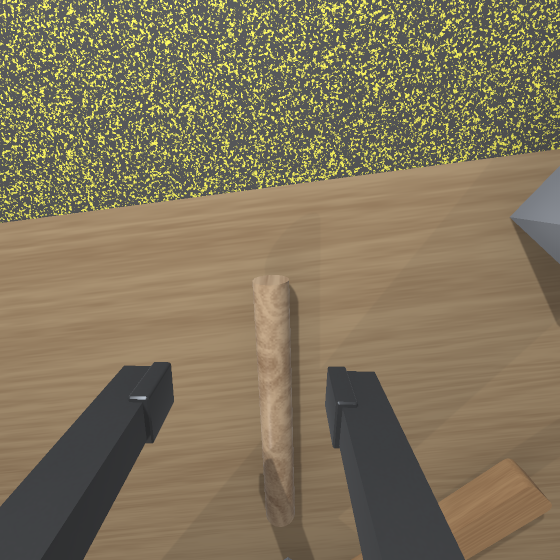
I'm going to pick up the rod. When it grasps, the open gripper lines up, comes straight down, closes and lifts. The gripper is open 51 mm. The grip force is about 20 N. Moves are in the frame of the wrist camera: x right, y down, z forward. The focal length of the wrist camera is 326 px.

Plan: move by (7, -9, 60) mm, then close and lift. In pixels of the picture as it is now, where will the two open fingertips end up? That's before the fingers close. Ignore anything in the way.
(224, 328) and (323, 331)

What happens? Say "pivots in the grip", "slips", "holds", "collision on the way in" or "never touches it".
never touches it

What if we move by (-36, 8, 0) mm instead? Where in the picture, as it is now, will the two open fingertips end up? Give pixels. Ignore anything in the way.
(66, 406) and (218, 410)
